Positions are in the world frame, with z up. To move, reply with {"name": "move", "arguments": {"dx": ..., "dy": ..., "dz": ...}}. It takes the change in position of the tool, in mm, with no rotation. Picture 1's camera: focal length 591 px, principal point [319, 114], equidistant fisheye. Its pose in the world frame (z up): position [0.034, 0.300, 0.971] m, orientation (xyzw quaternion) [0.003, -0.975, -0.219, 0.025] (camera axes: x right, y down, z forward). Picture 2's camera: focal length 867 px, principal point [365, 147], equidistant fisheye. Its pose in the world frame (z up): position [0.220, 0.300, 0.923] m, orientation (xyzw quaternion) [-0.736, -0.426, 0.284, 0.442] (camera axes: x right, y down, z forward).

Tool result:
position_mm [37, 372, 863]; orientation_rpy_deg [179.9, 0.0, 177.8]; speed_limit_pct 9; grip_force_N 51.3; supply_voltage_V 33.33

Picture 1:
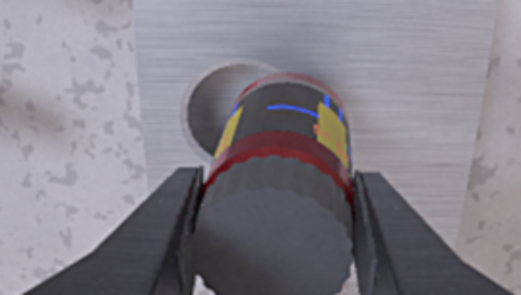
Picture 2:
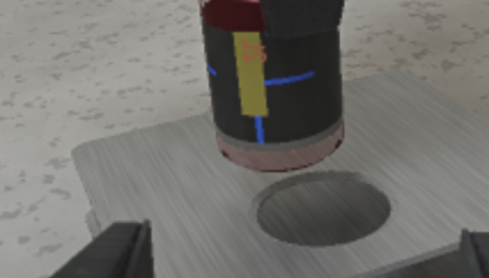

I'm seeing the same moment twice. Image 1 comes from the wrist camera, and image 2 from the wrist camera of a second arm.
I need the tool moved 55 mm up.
{"name": "move", "arguments": {"dx": 0, "dy": 0, "dz": 55}}
